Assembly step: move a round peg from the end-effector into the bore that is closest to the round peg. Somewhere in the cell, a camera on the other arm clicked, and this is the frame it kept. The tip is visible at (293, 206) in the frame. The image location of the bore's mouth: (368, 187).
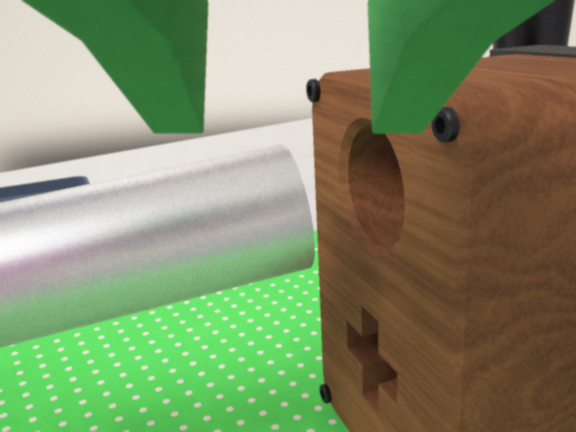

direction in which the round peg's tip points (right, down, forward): [0.95, -0.22, 0.20]
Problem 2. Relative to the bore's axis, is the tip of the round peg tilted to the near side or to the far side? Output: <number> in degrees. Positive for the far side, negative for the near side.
-6.3
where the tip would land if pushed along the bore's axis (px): (368, 193)
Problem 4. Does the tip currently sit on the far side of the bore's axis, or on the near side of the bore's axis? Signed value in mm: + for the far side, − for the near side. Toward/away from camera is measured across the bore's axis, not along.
+0.4
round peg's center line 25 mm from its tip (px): (192, 230)
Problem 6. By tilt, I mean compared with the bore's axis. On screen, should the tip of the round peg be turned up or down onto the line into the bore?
down
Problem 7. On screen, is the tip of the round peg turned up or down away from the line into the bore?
up
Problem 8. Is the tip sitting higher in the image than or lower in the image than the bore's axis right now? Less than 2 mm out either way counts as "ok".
ok
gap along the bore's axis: 20.3 mm
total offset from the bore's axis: 1.6 mm
